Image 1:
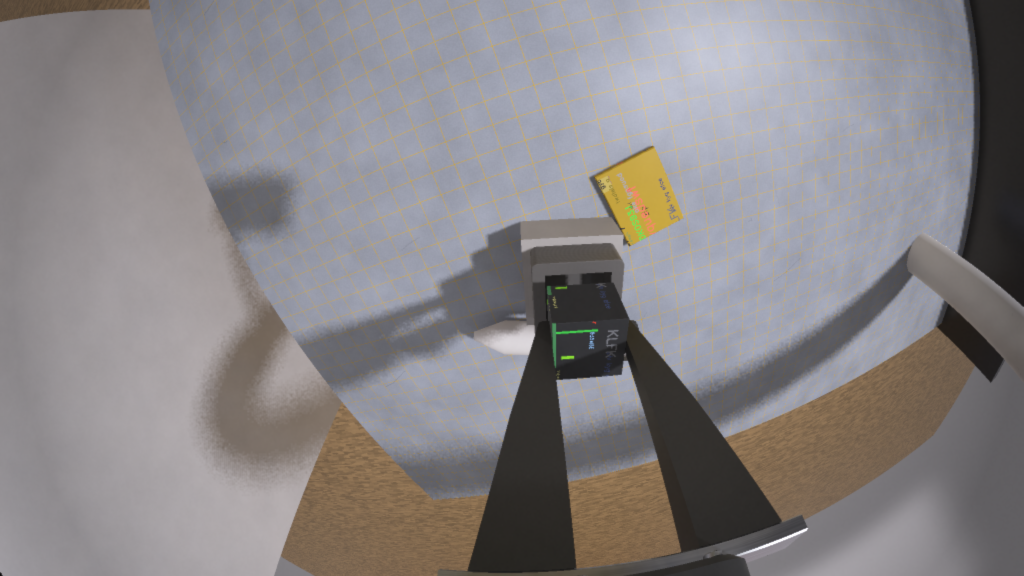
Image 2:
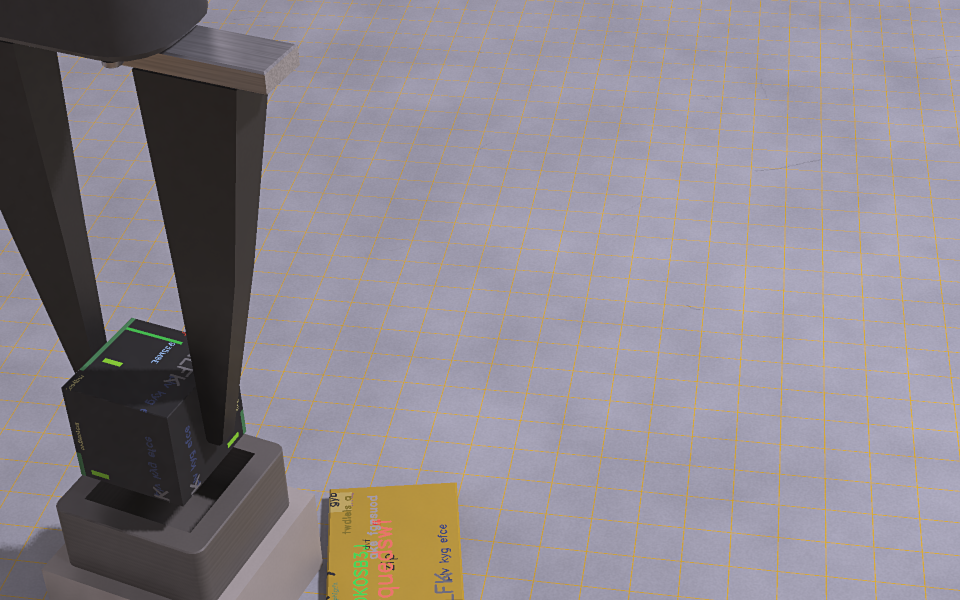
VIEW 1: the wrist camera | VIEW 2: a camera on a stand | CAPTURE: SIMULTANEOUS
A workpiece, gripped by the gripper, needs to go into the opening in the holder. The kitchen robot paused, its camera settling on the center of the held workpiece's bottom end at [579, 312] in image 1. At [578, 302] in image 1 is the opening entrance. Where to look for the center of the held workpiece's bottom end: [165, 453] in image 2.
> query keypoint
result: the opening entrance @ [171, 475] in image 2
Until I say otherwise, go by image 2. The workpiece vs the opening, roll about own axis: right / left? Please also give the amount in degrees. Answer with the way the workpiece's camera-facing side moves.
0 degrees

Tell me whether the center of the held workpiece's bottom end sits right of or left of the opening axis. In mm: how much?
0.5 mm left

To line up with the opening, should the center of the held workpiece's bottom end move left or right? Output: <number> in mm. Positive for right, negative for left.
0.5

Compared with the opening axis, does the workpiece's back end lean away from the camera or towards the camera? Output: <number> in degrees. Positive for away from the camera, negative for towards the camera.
0
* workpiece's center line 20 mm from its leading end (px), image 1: [585, 335]
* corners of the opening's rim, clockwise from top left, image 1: [544, 275], [611, 271], [607, 326], [546, 330]
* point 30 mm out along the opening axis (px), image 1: [586, 336]
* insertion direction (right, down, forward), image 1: [0.00, -0.49, 0.87]
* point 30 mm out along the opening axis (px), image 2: [156, 396]
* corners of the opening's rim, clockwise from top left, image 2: [153, 423], [255, 453], [190, 533], [84, 498]
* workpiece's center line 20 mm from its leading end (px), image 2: [155, 399]
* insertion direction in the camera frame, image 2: [0.02, 0.80, 0.59]
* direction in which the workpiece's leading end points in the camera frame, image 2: [0.02, 0.80, 0.59]
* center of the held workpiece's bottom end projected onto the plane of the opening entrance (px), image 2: [169, 476]
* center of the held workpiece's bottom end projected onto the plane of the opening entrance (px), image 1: [577, 303]
